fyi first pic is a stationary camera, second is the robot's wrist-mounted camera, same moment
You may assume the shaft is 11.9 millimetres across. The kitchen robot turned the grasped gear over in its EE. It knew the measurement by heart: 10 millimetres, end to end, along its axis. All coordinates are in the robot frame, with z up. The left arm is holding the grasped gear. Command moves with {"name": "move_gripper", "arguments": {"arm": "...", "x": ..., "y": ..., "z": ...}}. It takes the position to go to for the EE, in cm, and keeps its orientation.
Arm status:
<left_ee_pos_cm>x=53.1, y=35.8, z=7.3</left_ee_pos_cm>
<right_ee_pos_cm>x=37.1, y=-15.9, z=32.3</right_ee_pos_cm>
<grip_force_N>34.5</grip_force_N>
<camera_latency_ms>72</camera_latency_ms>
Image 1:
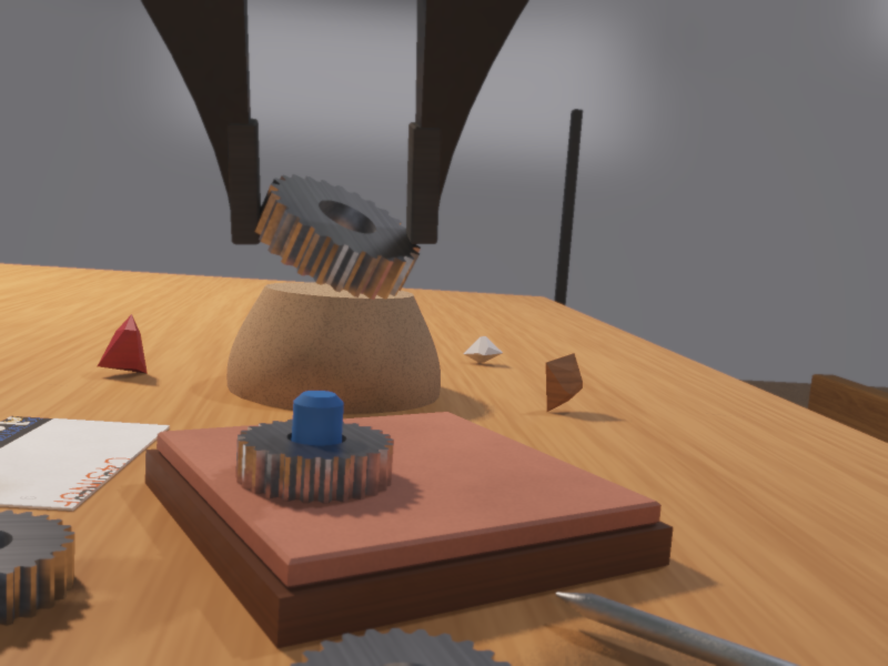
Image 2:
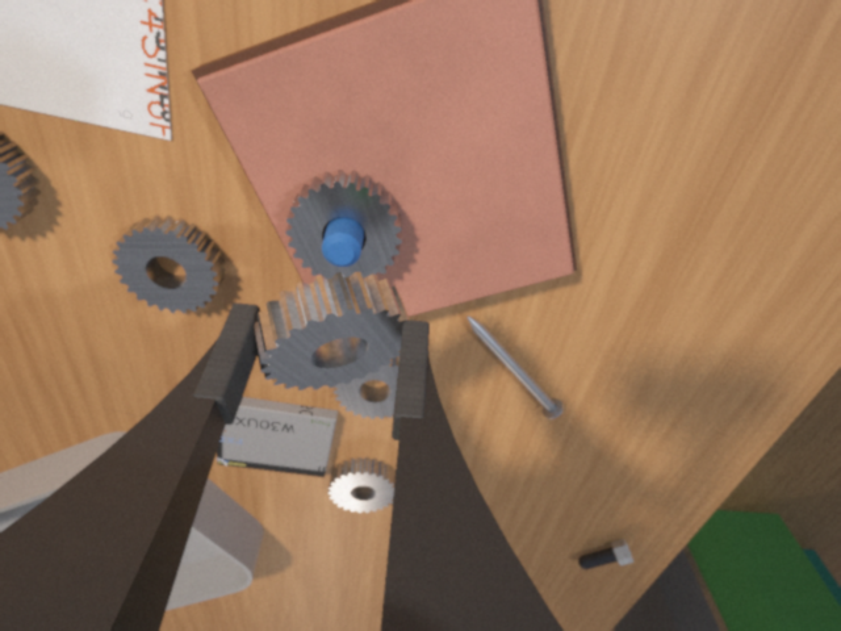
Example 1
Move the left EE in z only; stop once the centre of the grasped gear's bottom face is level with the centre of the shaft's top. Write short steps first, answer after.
Now at x=53.1, y=35.8, z=7.3
Move by x=0.0, y=0.0, z=-3.3
x: 53.1 + 0.0 = 53.1
y: 35.8 + 0.0 = 35.8
z: 7.3 - 3.3 = 4.0
Final answer: {"name": "move_gripper", "arguments": {"arm": "left", "x": 53.1, "y": 35.8, "z": 4.0}}

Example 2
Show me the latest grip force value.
34.5 N
